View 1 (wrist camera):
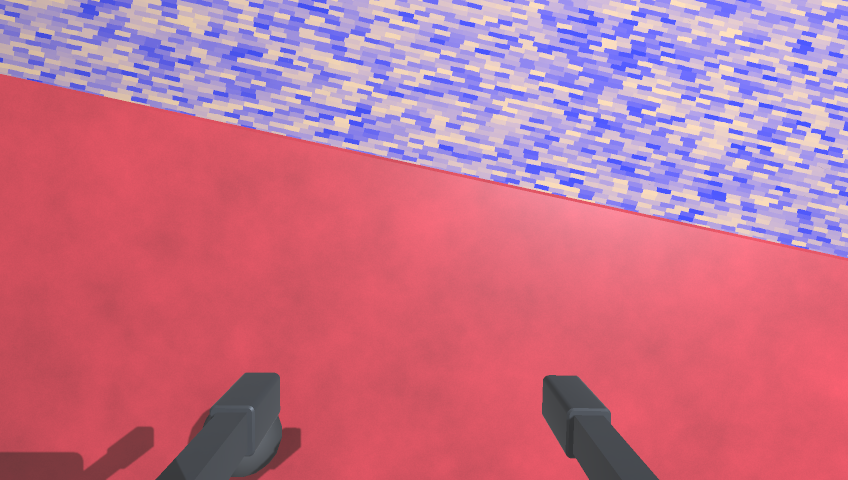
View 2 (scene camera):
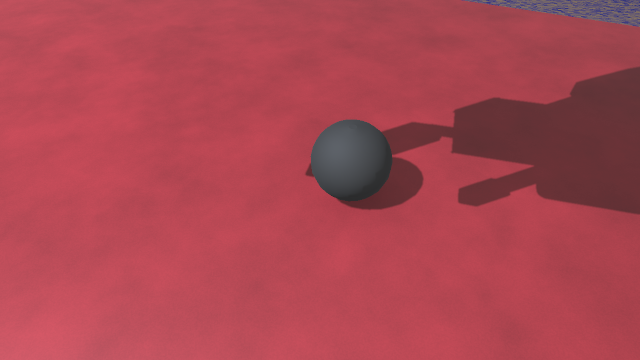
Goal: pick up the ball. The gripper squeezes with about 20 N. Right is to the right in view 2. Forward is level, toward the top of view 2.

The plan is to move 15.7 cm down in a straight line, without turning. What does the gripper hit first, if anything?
Nothing
